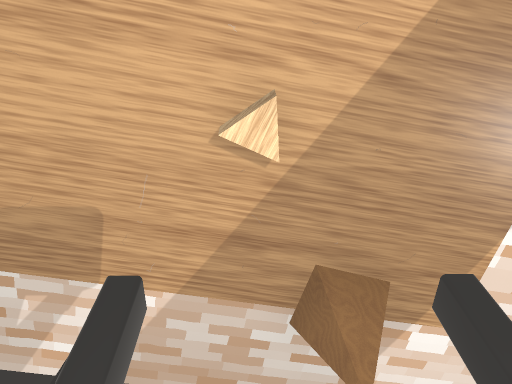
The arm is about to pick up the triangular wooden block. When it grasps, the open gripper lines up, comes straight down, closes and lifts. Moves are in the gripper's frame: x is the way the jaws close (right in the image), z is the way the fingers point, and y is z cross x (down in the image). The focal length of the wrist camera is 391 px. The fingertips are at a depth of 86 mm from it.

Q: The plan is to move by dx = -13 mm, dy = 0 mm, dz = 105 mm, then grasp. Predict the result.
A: The fingers miss it, and close on air.
